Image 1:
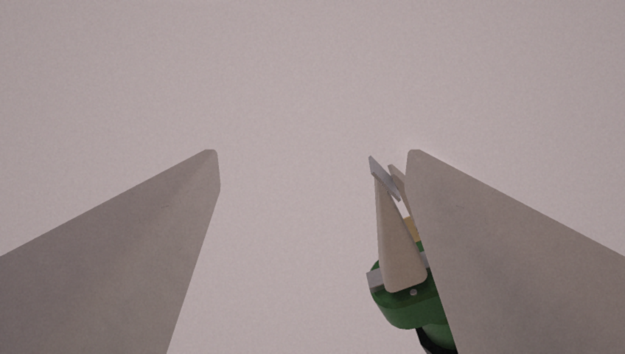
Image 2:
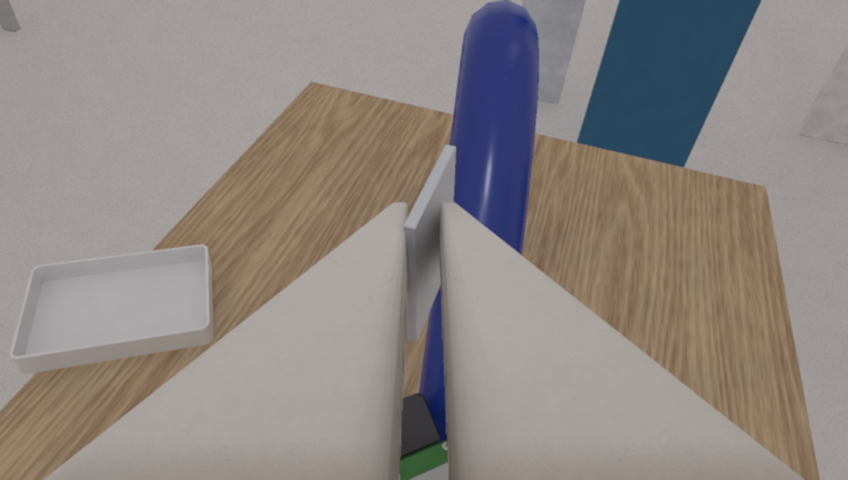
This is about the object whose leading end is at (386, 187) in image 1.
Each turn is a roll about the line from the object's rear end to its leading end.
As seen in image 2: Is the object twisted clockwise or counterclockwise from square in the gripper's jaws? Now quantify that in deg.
clockwise, 18 degrees

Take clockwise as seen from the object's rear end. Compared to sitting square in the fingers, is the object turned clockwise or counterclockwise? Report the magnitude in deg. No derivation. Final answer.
clockwise, 18 degrees
